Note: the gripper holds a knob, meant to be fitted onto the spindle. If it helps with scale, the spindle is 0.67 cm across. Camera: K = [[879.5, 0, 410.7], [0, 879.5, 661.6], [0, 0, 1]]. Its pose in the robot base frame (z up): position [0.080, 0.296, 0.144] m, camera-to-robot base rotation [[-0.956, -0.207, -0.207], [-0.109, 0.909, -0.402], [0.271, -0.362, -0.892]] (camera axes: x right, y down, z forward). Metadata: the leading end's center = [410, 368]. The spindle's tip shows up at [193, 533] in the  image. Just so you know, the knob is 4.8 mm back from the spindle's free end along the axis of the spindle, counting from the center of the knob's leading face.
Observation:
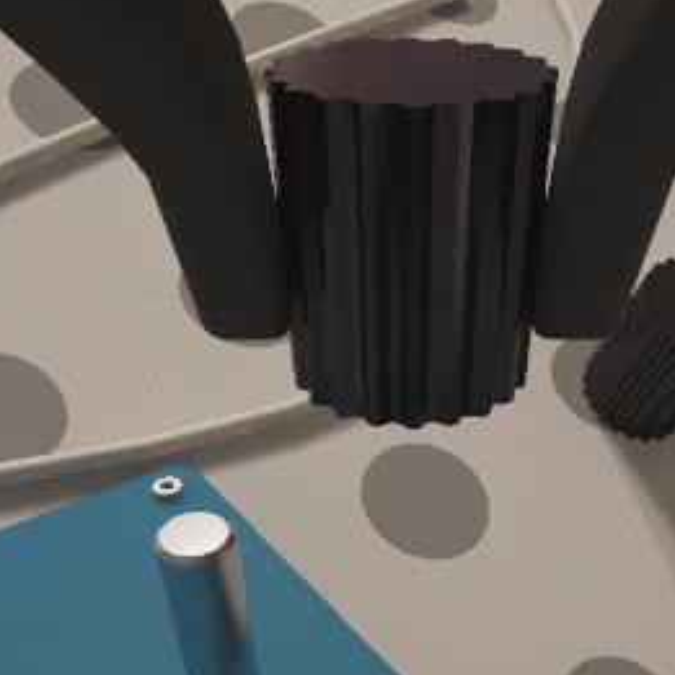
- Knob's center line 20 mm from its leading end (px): [411, 119]
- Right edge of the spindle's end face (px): [228, 531]
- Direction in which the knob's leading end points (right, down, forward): [-0.01, 0.70, 0.71]
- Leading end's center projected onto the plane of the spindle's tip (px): [409, 414]
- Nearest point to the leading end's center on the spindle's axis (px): [183, 484]

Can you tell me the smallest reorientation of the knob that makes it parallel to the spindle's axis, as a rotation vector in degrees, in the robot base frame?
[-2, -1, 0]

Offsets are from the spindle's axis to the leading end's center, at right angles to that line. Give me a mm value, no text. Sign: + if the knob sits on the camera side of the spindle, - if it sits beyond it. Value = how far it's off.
-16.1

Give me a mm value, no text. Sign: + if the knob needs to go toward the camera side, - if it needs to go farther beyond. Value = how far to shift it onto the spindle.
16.1

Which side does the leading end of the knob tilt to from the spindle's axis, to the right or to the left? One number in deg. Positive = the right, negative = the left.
0

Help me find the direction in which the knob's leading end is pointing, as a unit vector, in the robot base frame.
[-0.29, 0.36, -0.89]

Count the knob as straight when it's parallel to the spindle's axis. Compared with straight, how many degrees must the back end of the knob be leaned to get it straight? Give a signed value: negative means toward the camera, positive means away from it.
-2°

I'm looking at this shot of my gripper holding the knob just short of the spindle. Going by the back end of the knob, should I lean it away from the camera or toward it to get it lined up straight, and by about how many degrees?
Toward the camera, 2°

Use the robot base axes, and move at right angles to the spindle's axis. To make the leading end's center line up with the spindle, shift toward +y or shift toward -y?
+y

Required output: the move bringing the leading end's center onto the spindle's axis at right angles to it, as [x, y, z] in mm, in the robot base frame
[16.6, 19.1, 1.8]

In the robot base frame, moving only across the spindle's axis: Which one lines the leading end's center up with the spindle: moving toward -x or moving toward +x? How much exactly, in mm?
+x, 16.6 mm
